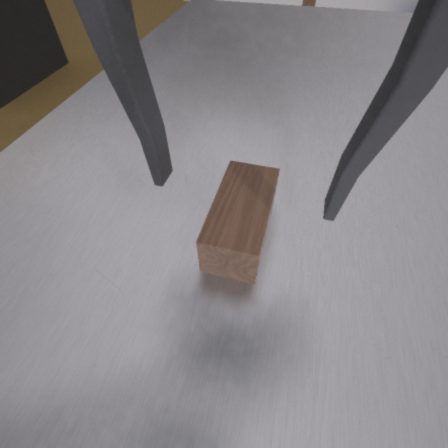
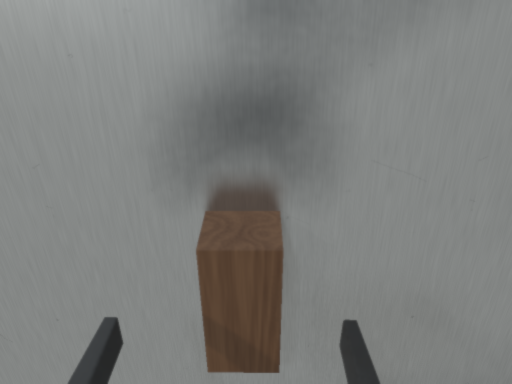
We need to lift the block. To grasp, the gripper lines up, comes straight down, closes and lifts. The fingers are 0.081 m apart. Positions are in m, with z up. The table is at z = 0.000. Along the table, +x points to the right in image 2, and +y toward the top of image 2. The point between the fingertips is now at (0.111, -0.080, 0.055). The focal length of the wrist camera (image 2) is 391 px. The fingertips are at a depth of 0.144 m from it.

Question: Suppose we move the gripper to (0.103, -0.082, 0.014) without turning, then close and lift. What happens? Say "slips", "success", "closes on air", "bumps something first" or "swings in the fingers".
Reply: success

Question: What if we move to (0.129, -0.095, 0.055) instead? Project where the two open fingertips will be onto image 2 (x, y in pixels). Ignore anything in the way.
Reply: (173, 359) and (383, 362)

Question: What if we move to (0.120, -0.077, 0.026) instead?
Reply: (159, 275) and (348, 277)
